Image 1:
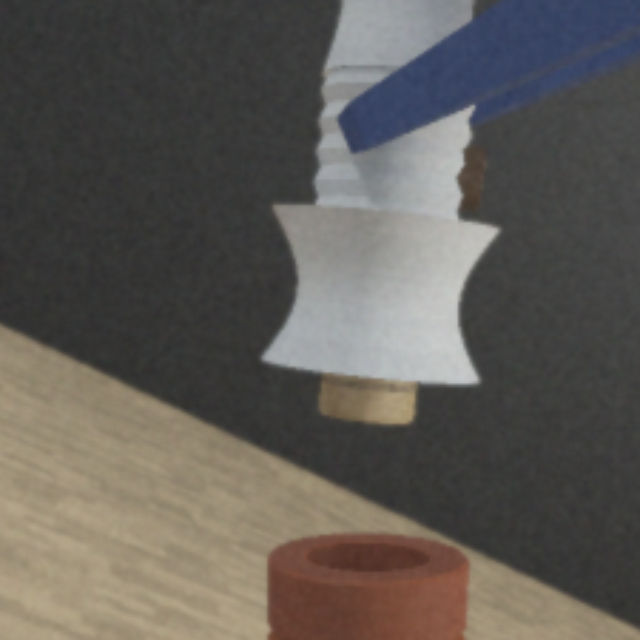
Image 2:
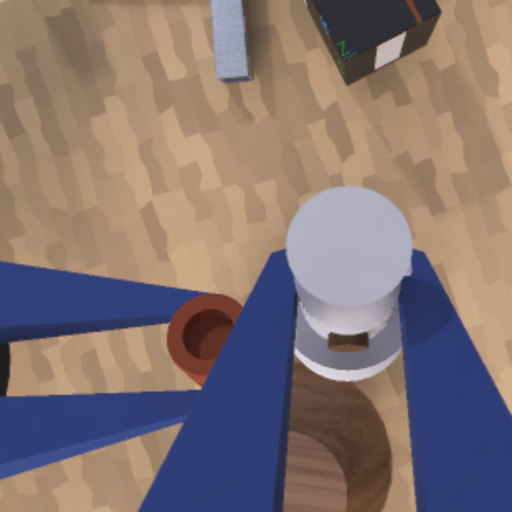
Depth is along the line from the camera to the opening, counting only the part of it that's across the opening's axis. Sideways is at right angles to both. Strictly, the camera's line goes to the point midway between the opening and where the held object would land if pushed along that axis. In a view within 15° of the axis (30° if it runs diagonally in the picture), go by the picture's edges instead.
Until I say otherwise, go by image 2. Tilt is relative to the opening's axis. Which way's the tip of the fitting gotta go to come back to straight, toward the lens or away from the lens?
Toward
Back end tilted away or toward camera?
toward
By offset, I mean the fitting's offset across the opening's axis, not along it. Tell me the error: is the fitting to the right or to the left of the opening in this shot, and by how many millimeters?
To the right, 31 millimeters
